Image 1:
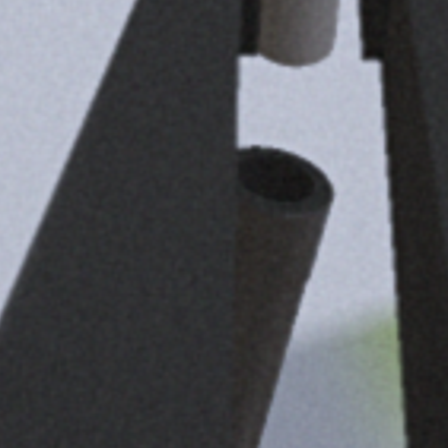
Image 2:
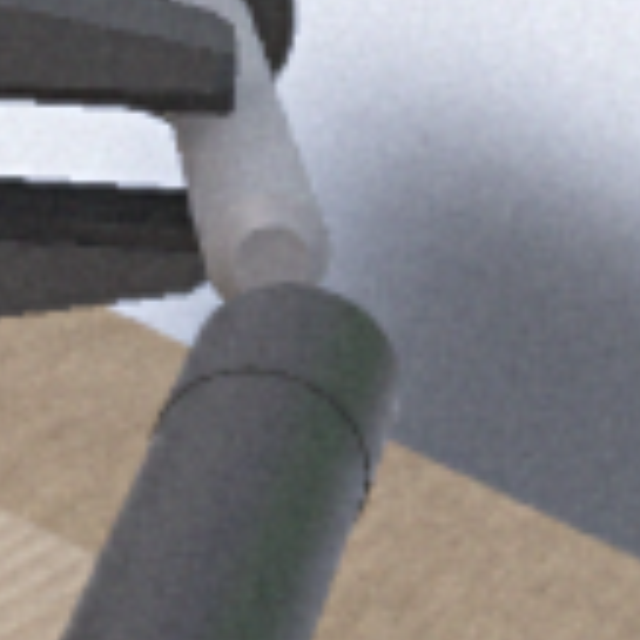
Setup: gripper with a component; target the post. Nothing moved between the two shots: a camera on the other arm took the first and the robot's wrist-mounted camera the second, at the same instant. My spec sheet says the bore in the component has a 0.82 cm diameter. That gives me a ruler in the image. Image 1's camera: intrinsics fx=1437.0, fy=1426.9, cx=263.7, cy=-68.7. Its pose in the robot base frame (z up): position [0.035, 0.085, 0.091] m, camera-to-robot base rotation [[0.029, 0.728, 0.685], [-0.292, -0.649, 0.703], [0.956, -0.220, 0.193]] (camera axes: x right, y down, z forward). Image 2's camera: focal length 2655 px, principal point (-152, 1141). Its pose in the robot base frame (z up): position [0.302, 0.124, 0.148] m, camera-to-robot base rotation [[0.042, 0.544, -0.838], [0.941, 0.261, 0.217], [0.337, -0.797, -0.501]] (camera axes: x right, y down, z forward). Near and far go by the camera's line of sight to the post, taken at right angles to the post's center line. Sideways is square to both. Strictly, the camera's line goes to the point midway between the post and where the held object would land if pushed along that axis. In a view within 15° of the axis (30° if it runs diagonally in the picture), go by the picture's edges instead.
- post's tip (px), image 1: (291, 48)
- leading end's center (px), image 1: (275, 178)
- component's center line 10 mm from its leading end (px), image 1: (253, 259)
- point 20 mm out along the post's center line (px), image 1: (279, 188)
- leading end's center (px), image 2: (293, 380)
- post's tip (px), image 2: (270, 264)
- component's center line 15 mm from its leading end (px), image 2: (235, 523)
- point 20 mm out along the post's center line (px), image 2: (307, 386)
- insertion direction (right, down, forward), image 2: [0.02, -0.61, 0.79]
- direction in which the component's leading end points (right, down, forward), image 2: [0.32, -0.70, 0.64]
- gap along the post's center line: 17.9 mm
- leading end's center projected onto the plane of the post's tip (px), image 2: (262, 272)
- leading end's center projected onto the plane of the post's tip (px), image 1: (286, 51)

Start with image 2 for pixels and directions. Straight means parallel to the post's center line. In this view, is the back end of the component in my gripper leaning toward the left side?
Yes

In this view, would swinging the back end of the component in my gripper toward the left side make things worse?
Yes

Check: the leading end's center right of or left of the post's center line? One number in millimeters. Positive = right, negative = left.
-0.6

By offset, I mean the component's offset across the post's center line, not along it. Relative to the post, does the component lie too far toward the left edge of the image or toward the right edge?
It lies too far toward the left edge.

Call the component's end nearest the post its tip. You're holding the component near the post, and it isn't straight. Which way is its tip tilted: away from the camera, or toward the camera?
toward

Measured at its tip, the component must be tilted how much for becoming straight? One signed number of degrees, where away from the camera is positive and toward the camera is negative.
+3°
